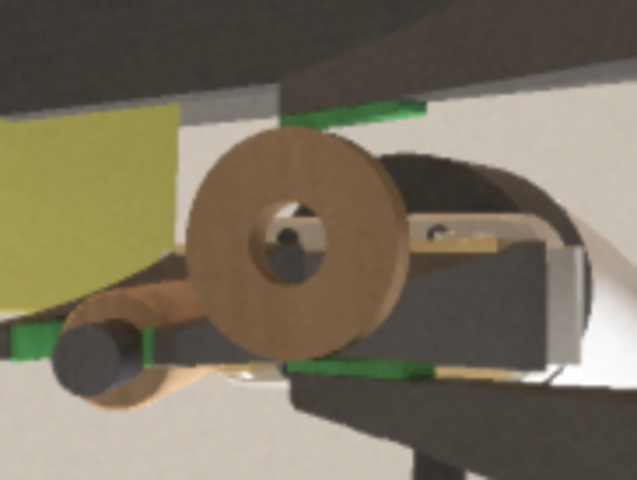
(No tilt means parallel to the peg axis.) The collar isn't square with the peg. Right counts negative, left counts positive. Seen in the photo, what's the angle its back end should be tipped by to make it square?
-18°
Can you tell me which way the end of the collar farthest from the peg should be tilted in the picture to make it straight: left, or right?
Right
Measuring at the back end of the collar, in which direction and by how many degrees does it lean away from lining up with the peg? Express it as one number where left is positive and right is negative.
+18°
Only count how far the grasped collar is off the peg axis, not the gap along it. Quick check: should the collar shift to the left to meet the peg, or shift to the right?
It should shift to the left.
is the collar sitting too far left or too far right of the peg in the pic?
too far right
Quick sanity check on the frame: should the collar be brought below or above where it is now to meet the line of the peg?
Below
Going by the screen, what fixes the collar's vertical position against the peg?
Bring it lower
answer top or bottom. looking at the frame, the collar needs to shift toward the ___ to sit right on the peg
bottom
